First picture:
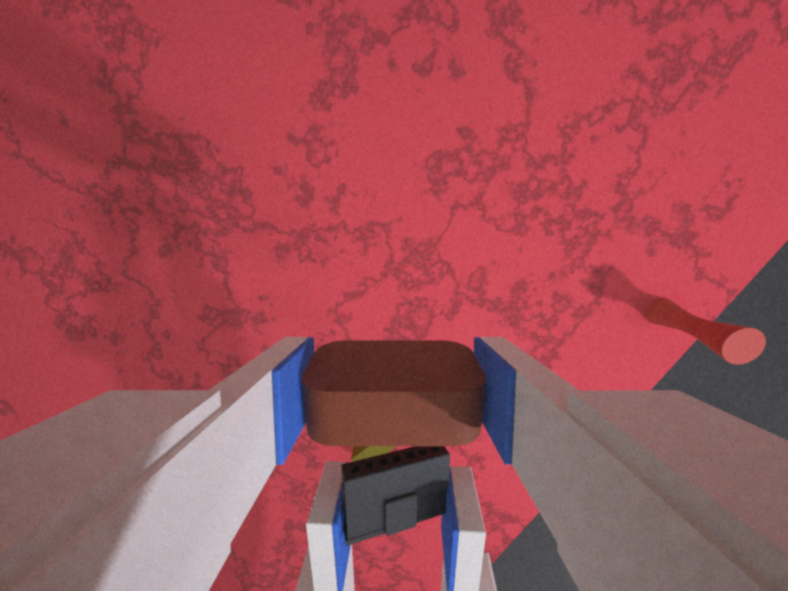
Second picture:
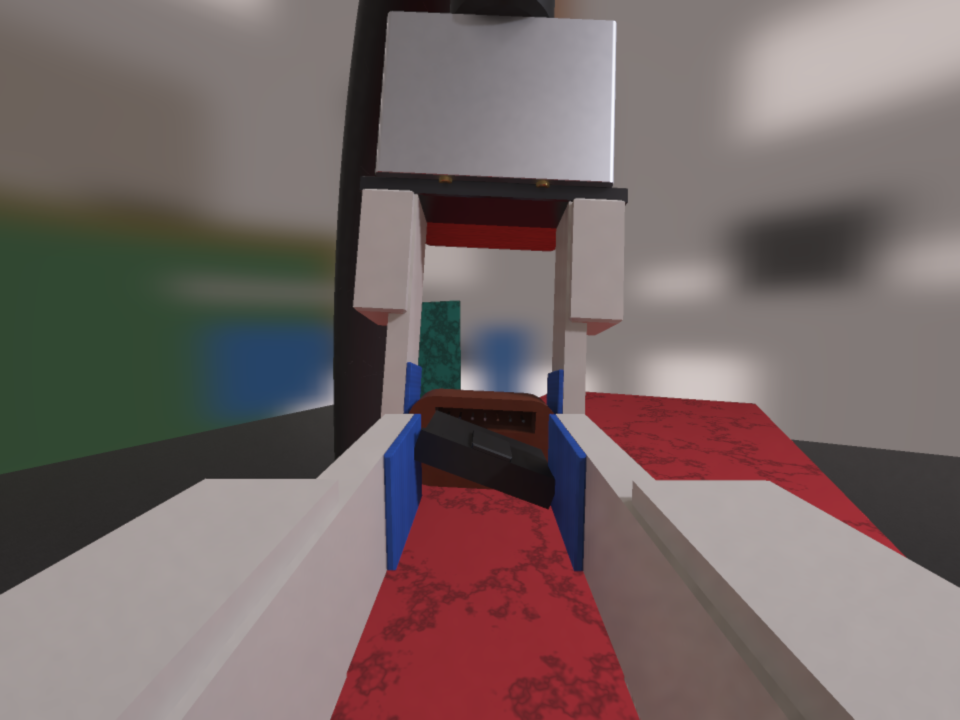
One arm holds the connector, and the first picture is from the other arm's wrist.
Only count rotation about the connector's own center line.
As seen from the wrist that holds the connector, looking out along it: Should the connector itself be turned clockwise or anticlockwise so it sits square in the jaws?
Anticlockwise

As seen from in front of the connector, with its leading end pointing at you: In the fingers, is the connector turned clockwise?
No

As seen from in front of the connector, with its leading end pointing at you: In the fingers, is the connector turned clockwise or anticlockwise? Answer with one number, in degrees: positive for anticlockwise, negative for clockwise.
21

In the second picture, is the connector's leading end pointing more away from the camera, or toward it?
Away

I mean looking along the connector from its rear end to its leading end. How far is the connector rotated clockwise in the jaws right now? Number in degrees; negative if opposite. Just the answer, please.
21
